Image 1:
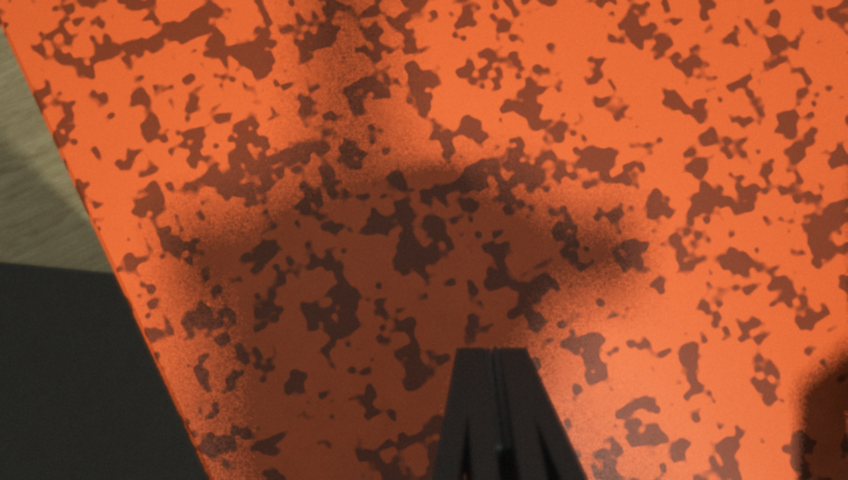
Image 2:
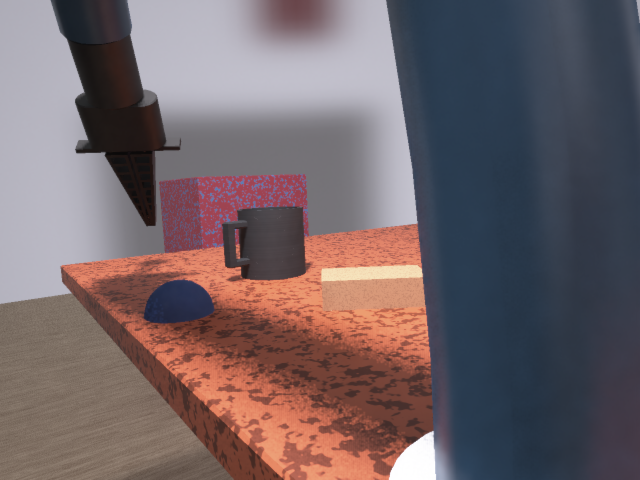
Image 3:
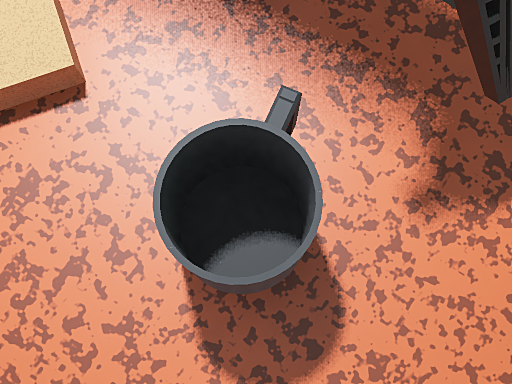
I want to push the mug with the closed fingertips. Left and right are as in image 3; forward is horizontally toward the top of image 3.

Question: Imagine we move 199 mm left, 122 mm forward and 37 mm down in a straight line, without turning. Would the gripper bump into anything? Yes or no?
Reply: No
